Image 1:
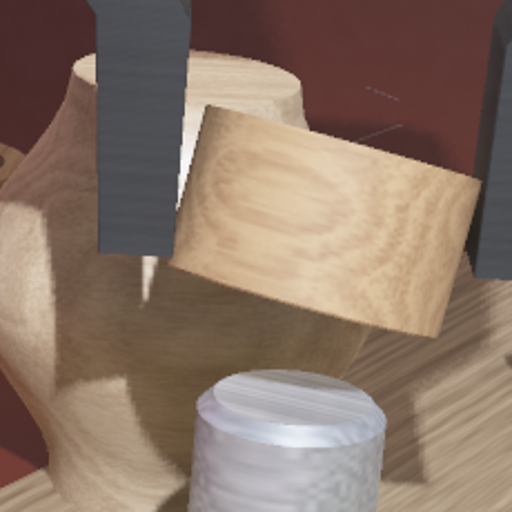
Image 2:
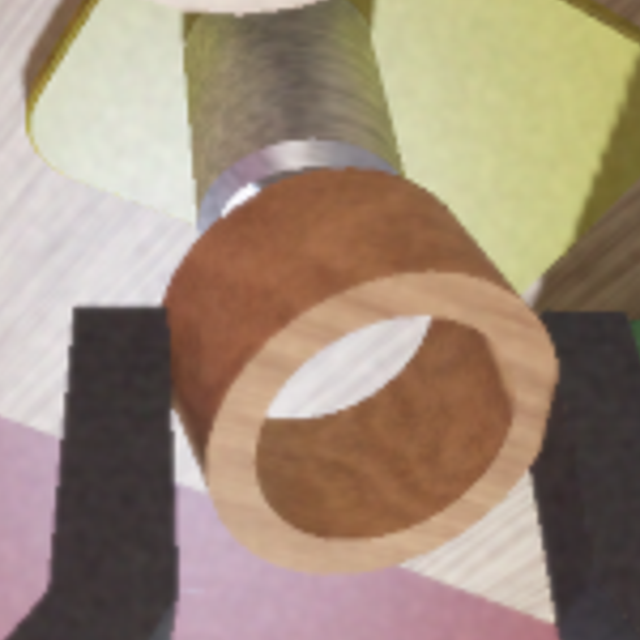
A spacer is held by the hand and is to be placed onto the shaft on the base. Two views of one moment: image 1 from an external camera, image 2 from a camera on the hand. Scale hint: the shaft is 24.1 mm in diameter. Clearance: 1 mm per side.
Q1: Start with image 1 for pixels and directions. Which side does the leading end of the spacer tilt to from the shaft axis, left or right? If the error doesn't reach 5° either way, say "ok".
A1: left
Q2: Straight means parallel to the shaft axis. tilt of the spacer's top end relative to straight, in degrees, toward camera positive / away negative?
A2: -15°
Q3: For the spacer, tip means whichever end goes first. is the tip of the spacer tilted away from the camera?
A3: no
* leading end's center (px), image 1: [300, 300]
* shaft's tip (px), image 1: [292, 397]
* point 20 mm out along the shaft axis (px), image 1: [307, 244]
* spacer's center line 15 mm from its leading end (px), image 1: [333, 182]
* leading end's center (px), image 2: [319, 317]
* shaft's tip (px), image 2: [307, 234]
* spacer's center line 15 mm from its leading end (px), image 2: [370, 403]
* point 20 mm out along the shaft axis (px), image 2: [327, 374]
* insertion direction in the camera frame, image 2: [0.00, -0.79, 0.61]
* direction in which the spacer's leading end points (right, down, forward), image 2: [-0.20, -0.60, 0.77]
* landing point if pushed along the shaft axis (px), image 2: [306, 232]
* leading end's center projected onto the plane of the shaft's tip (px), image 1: [291, 396]
